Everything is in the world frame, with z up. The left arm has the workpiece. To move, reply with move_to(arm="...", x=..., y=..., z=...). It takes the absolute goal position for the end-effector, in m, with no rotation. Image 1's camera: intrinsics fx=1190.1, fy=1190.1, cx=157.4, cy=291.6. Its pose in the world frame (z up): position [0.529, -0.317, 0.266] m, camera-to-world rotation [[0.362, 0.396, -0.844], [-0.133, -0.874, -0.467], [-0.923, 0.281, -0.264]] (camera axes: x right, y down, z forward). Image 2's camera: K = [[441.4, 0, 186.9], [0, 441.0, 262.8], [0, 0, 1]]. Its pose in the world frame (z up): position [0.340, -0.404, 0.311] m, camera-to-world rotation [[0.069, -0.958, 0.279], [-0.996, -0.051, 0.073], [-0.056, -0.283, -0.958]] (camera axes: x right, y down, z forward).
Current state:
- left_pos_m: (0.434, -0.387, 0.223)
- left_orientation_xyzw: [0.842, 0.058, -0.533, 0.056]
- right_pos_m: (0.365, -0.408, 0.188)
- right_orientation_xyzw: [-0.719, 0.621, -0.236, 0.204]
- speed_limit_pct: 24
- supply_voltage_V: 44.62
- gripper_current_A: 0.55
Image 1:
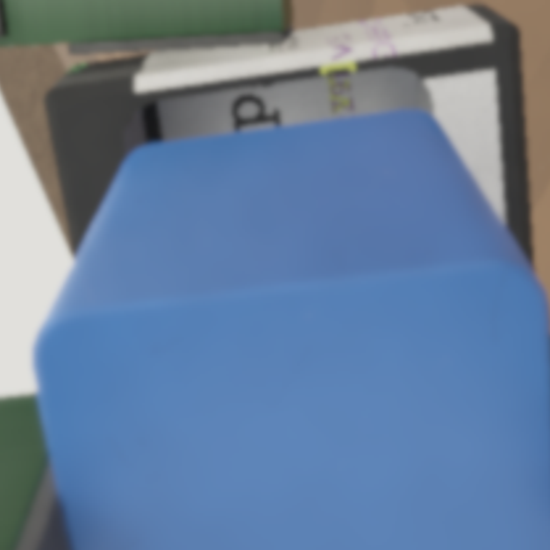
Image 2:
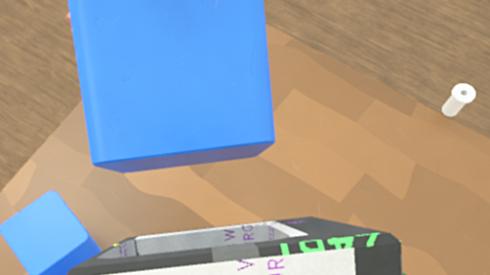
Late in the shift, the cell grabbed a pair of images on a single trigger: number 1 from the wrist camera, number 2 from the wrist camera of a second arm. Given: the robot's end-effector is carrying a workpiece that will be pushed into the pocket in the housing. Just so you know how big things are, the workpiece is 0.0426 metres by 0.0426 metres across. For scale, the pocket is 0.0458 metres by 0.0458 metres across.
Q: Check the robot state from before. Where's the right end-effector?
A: (0.365, -0.408, 0.188)
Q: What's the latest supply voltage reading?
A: 44.62 V
